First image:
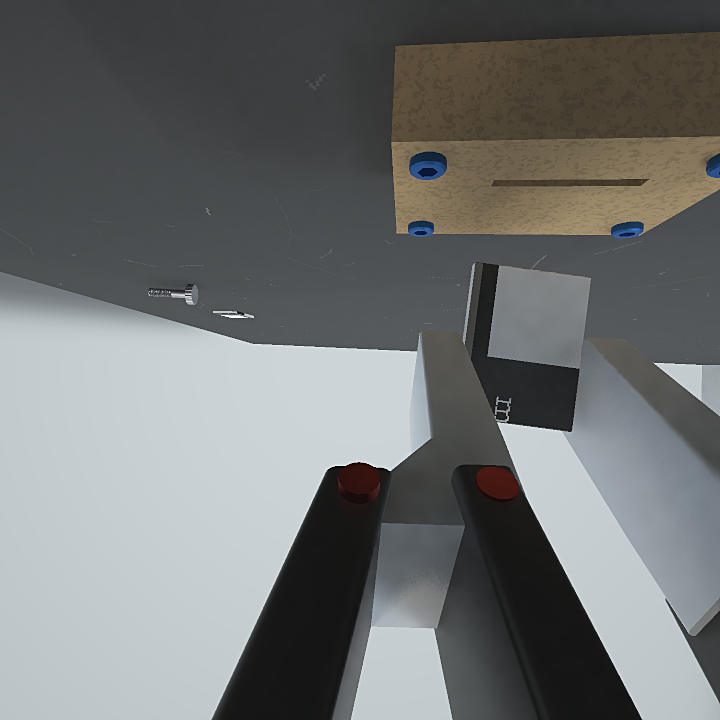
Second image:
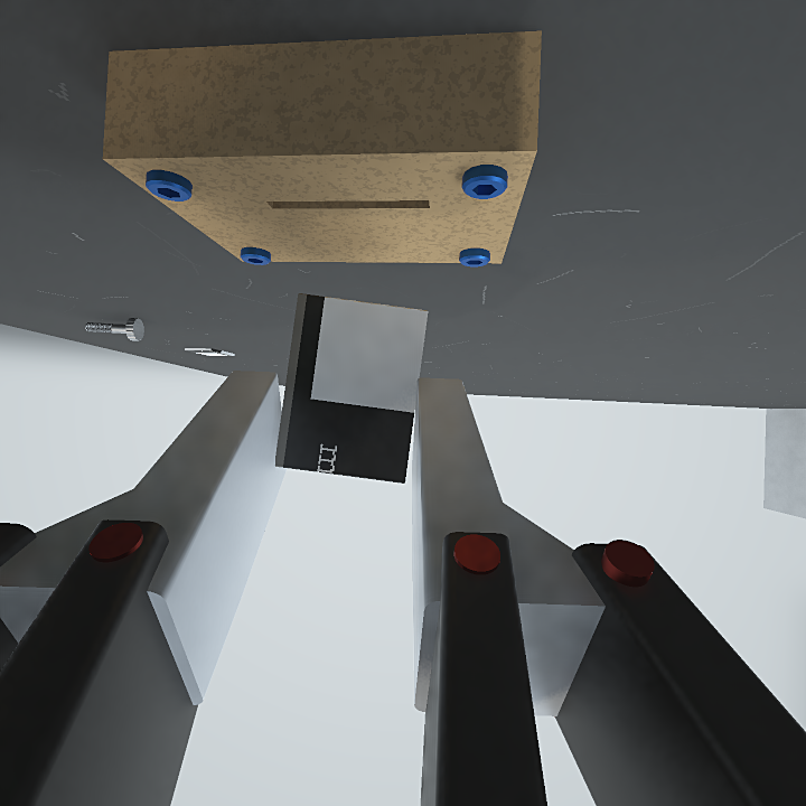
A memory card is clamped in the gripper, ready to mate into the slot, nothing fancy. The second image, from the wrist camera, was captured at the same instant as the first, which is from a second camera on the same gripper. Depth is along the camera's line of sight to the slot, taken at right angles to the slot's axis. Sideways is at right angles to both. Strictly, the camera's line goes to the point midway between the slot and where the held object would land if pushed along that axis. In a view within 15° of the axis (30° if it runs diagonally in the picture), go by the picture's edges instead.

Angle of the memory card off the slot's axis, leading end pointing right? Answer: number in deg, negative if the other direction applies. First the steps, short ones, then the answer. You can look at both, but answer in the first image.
Leading end at [531, 270]
30 mm back along its center line: [512, 414]
If it were straight, that would be at [526, 415]
The difference has a component of 12.9 px left
At about 5.22 px/mm, that's 12.9 / 5.22 = 2.5 mm
Its back end leans asin(2.5 / 30) = 5° that way, so its leading end points right
So: 5
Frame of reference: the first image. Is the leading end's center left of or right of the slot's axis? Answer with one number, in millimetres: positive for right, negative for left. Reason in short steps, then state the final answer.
Leading end at [531, 270], slot at [567, 183]
Gap along the axis ≈ 10.5 mm
Pushed straight in, it lands at [532, 220]
Its miss has a component of 33.0 px left
Scale that way ≈ 5.91 px/mm
Offset = 33.0 / 5.91 = 5.6 mm
So: -5.6
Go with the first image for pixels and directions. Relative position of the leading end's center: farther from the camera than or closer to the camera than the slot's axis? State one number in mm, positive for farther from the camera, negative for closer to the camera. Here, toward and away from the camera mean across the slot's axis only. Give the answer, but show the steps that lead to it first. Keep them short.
The first image: leading end at [531, 270], slot at [567, 183]
The second image: leading end at [363, 302], slot at [347, 204]
Let g be the gap along the axis, d the offset away from the first image's camera, and s the offset to the right in the first image
s ≈ -5.6 mm
In the first image it looks 15.9 mm out along the axis: 0.92 g + 0.4 d + 0.01 s = 15.9
In the second image it looks 3.8 mm across the axis (right is positive): 0.53 d + 0.85 s = 3.8
Solving: g = 10.3 mm, d = 16.2 mm
So: 16.2
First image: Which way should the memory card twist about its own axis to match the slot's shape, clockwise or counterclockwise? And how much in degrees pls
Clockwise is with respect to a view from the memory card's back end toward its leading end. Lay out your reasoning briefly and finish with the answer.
Across its leading end, its midline runs from [474, 262] to [588, 278]
Matched to the slot, that would run from [472, 264] to [591, 276]
So it's rolled about 7° clockwise
So: 7° counterclockwise
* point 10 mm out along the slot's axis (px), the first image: [565, 242]
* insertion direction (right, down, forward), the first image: [0.04, -1.00, 0.02]
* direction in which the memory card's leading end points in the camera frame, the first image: [0.13, -0.99, 0.02]
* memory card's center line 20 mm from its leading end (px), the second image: [349, 409]
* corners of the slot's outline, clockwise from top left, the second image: [266, 201], [428, 200], [429, 208], [272, 208]
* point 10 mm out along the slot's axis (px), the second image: [344, 271]
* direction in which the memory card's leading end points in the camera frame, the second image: [0.13, -0.99, 0.02]
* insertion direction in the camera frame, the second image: [0.04, -1.00, 0.02]
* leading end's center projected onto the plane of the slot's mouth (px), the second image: [366, 246]
